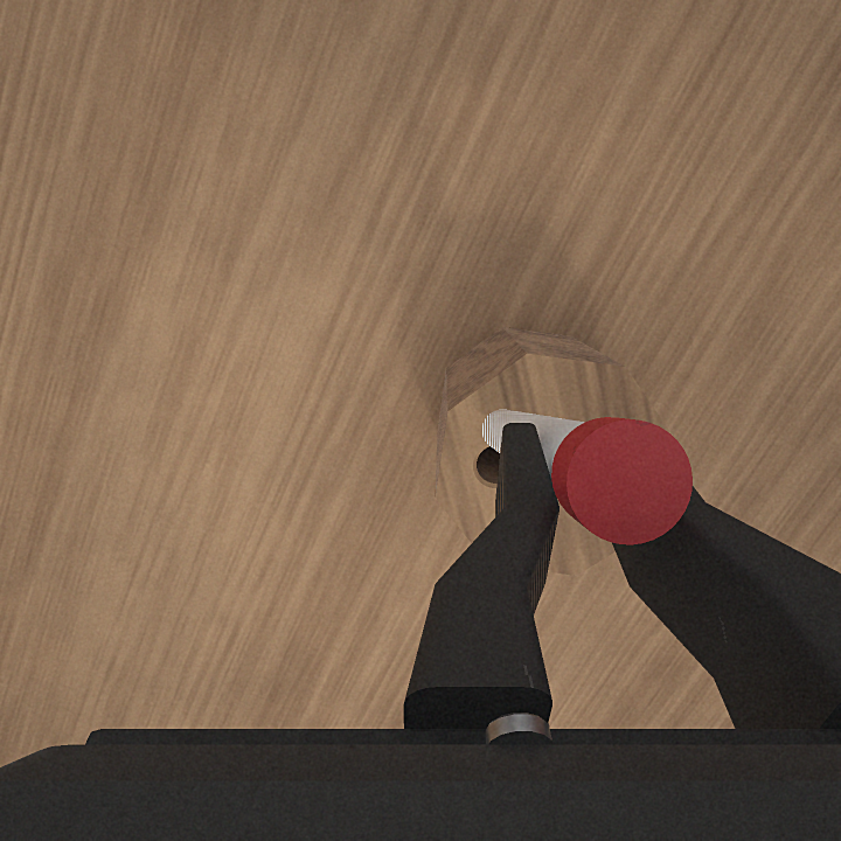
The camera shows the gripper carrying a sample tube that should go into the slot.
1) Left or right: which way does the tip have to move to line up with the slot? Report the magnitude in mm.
left, 4.7 mm
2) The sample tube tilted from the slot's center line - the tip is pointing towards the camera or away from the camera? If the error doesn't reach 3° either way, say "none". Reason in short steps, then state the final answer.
Tip at (501,429)
50 mm back along its center line: (537,444)
If it were straight, that would be at (526,497)
The difference has a component of 45.7 px towards the camera
At about 4.41 px/mm, that's 45.7 / 4.41 = 10.4 mm
Its tail end leans asin(10.4 / 50) = 12° that way, so its tip points away from the camera
Answer: away
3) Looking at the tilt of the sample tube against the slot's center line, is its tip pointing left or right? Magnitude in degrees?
left, 6°
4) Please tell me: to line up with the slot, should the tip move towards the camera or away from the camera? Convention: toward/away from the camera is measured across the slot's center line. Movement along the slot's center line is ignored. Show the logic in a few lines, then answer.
Tip at (501,429), slot at (497,465)
Gap along the axis ≈ 9.8 mm
Pushed straight in, it lands at (498,420)
Its miss has a component of 42.9 px towards the camera
Scale that way ≈ 2.94 px/mm
Offset = 42.9 / 2.94 = 14.6 mm
Answer: away
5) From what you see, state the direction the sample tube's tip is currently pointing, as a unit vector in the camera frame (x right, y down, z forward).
[0.00, -0.04, 1.00]
